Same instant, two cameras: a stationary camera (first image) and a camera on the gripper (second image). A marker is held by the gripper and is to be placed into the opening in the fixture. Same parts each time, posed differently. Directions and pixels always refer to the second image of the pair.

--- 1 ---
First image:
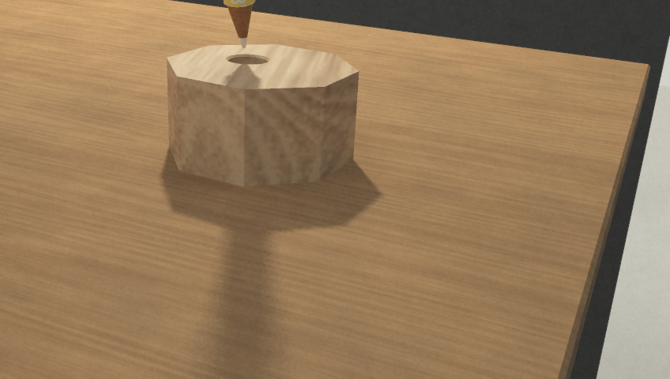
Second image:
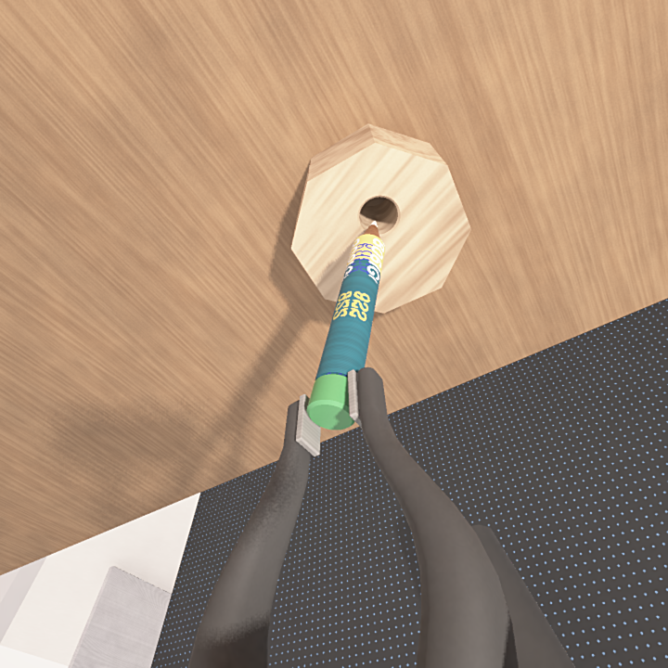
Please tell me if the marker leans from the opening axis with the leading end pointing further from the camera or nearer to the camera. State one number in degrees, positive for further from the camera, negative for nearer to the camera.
-4.9
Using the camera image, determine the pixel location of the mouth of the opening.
(378, 217)
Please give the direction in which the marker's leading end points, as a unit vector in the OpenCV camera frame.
[0.18, -0.69, 0.70]

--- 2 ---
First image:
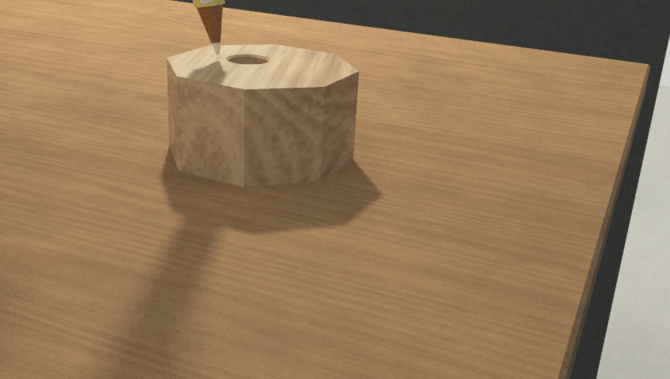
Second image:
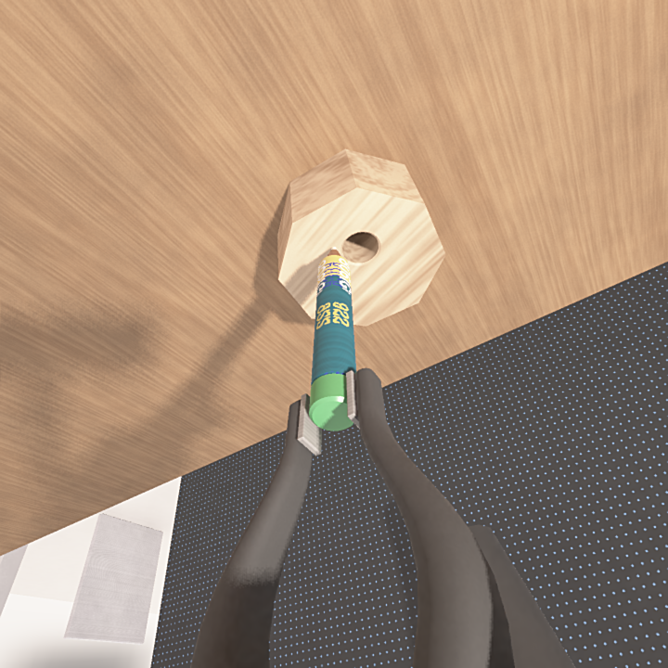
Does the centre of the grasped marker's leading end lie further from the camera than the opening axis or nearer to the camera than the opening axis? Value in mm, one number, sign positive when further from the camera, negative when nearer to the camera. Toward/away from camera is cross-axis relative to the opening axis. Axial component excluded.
-6.7
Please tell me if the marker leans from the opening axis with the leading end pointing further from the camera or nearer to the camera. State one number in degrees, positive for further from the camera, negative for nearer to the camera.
+10.1
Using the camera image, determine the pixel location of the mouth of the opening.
(360, 249)
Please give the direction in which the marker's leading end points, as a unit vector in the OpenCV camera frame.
[0.00, -0.60, 0.80]

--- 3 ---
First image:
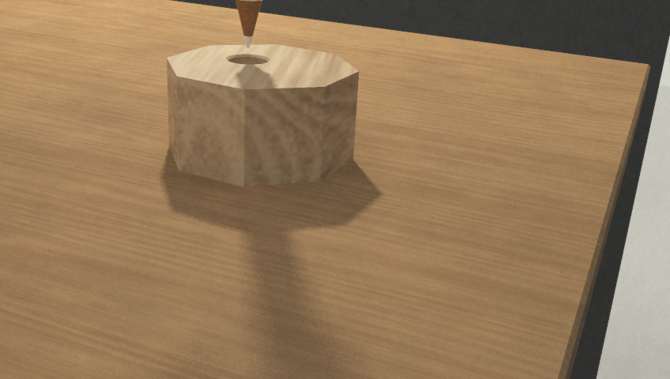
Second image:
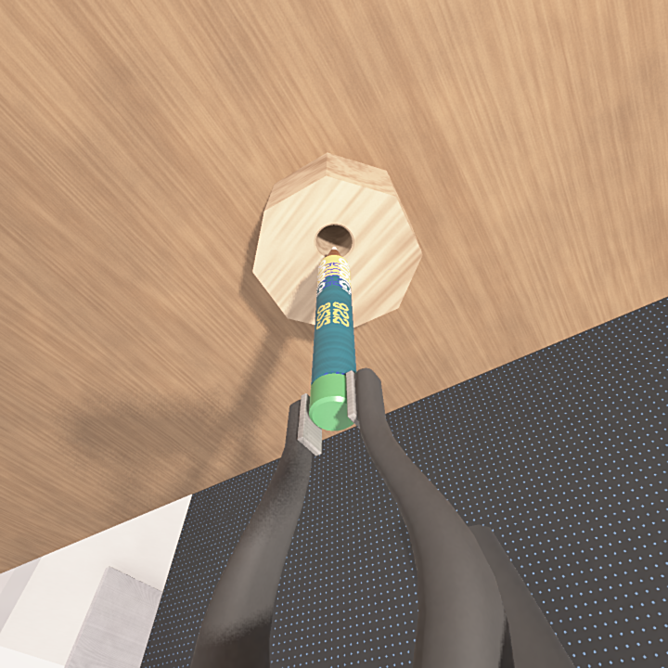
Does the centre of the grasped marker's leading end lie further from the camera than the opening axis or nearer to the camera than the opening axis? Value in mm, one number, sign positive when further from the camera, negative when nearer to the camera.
0.0
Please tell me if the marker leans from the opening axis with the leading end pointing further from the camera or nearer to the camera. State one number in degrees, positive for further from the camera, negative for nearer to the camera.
0.0
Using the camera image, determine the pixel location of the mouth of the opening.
(334, 243)
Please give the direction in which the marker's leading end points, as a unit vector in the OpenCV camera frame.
[0.00, -0.60, 0.80]

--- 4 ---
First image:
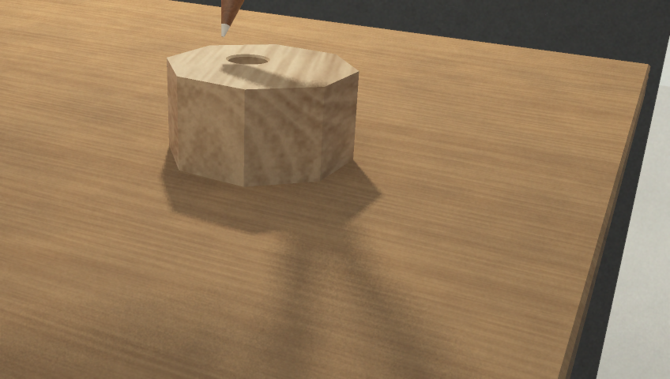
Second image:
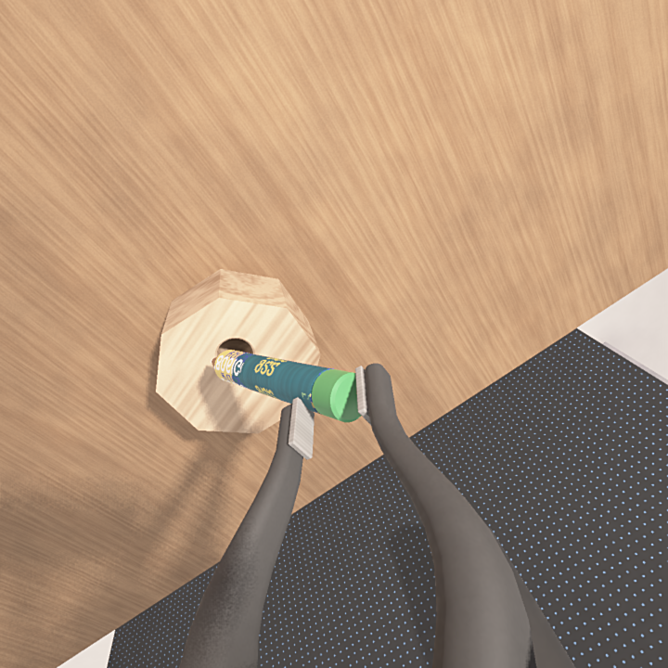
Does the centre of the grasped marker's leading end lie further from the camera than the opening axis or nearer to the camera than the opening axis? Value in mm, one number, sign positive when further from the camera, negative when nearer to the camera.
-2.8
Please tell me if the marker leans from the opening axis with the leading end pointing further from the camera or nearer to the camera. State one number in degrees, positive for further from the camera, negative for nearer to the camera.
+25.4
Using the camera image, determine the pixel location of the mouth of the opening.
(235, 354)
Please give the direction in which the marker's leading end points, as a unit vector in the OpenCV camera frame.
[-0.60, -0.04, 0.80]

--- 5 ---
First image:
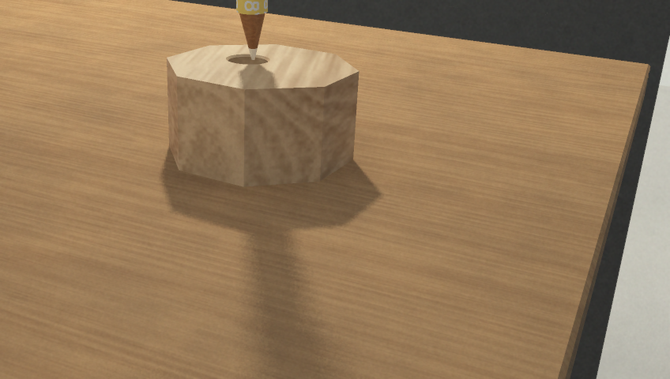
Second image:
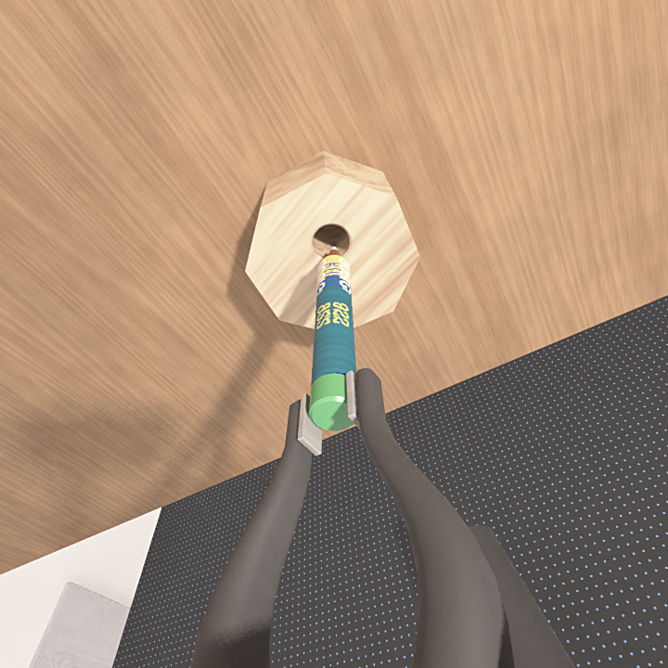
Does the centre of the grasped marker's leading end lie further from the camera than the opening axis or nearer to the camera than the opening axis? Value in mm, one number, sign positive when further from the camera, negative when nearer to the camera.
+2.7
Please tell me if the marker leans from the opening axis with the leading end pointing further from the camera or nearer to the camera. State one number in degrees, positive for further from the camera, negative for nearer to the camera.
-0.4
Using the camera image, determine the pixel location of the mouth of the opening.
(331, 243)
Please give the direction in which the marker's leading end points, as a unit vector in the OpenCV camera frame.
[0.00, -0.60, 0.80]
